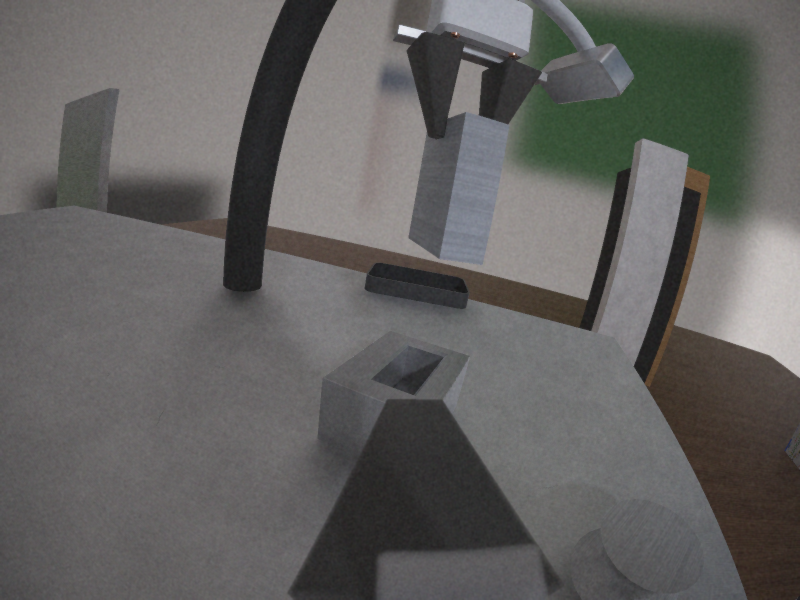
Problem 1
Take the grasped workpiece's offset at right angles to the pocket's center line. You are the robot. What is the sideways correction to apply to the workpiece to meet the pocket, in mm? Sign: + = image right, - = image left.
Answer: -4 mm

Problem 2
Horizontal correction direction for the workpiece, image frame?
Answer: left
